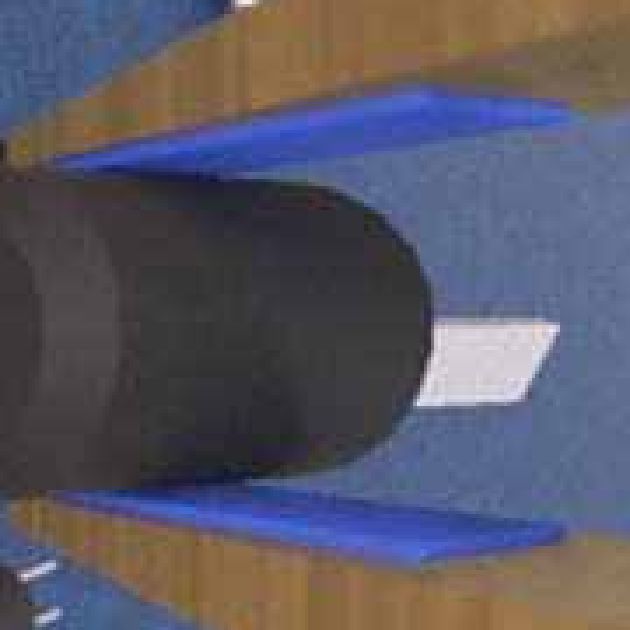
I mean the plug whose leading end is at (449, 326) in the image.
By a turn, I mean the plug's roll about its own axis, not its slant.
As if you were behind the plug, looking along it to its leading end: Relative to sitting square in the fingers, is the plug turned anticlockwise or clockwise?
Clockwise

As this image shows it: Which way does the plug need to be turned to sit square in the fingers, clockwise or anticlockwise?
Anticlockwise

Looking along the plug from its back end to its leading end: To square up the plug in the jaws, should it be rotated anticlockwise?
Yes

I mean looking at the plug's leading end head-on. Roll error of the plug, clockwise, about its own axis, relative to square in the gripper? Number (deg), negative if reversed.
-24
